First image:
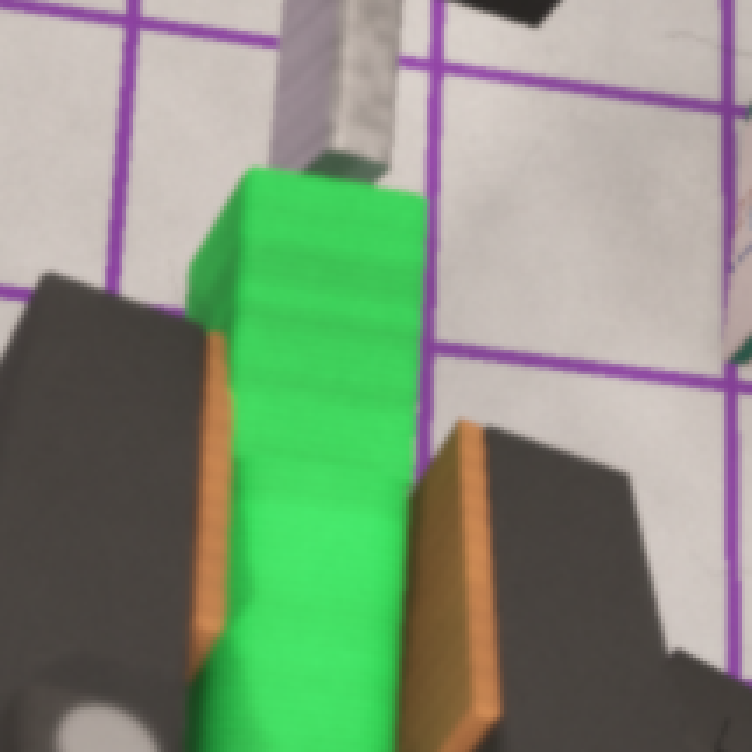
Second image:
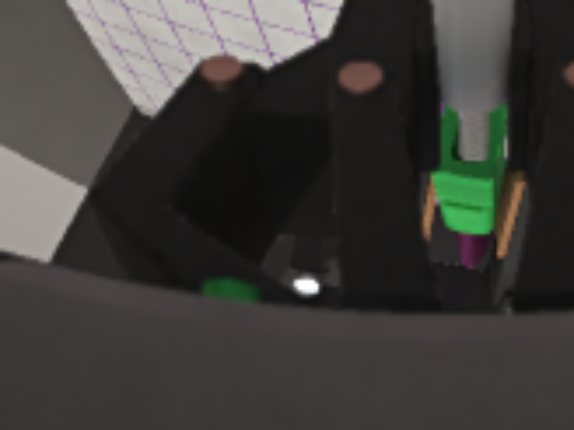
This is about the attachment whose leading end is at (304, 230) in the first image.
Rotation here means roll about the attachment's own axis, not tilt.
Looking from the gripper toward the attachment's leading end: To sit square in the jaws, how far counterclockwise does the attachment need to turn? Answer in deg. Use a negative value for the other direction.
-6

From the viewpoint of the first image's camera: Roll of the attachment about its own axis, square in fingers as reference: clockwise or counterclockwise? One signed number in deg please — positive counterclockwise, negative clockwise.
6

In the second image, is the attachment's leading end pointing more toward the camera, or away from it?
toward

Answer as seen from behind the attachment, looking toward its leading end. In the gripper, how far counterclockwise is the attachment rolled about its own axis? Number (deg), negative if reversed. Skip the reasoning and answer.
6
